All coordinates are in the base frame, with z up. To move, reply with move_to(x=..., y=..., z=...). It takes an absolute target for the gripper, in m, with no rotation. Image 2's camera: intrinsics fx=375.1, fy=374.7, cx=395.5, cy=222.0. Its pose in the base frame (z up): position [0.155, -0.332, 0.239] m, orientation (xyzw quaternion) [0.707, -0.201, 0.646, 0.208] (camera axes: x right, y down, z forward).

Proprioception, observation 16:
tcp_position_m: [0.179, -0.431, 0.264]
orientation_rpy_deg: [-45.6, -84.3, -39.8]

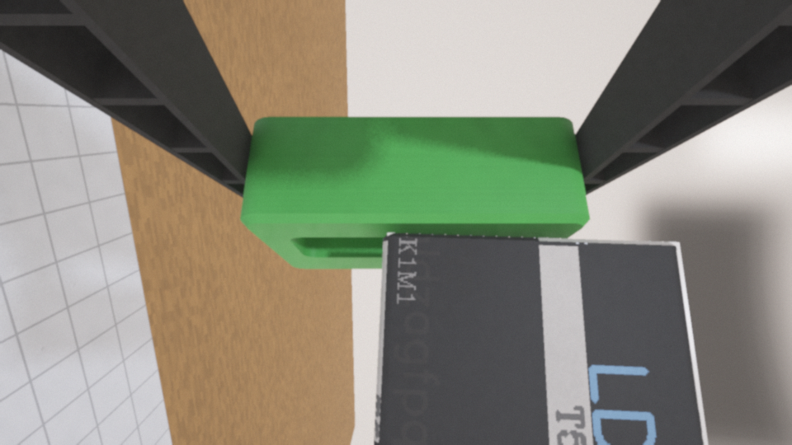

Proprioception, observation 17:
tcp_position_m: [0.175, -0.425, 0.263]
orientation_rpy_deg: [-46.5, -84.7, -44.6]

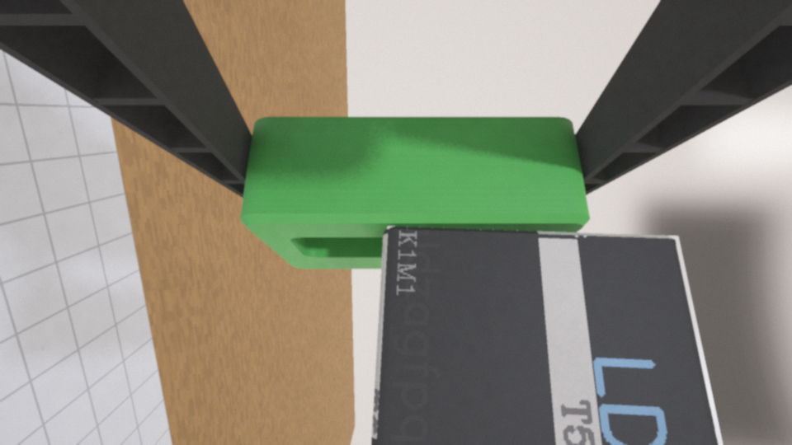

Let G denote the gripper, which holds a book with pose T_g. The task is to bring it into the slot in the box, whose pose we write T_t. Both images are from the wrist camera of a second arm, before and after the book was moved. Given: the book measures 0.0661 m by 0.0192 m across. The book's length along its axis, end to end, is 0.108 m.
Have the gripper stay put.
move_to(x=0.175, y=-0.425, z=0.263)
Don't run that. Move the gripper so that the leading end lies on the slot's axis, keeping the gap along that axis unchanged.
move_to(x=0.180, y=-0.434, z=0.238)
